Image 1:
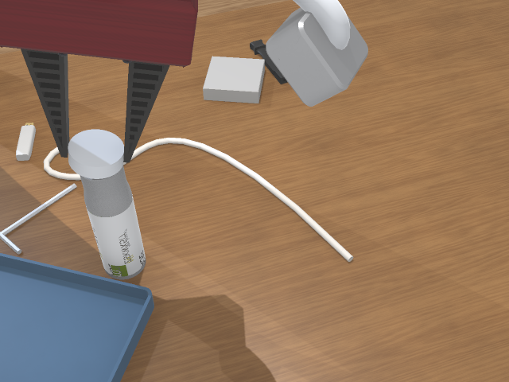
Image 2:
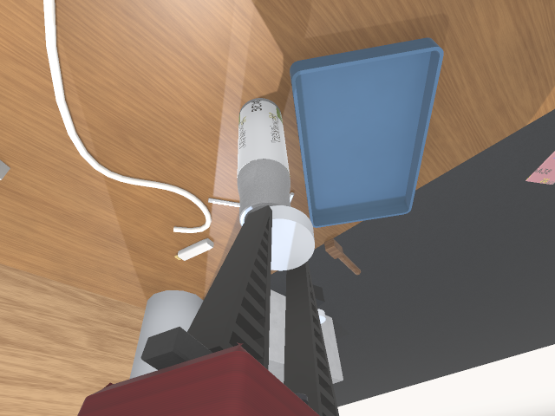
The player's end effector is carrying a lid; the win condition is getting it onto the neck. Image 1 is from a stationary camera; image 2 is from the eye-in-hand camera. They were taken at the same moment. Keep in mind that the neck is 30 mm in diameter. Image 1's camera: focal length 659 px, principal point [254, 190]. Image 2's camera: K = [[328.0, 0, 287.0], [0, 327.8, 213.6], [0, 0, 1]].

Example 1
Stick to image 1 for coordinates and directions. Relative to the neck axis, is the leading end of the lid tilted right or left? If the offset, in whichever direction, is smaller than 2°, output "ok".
Left
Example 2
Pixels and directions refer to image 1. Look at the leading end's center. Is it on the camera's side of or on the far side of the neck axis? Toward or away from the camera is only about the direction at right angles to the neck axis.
Camera's side
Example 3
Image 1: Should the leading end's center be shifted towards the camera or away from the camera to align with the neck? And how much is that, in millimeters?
8 mm away
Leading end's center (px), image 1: [96, 159]
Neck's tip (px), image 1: [100, 165]
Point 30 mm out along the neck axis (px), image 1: [92, 131]
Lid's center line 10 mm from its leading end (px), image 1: [96, 148]
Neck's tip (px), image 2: [266, 220]
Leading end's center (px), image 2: [280, 232]
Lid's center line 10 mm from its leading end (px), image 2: [279, 244]
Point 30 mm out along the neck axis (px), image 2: [268, 264]
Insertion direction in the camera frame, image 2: [-0.08, -0.73, 0.67]
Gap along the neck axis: 13 mm
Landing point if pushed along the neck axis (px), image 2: [278, 214]
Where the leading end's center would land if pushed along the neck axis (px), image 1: [99, 173]
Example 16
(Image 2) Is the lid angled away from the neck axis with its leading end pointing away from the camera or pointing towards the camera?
Away
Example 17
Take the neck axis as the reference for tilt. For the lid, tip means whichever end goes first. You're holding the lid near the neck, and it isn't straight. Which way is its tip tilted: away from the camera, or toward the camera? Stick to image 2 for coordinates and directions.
away
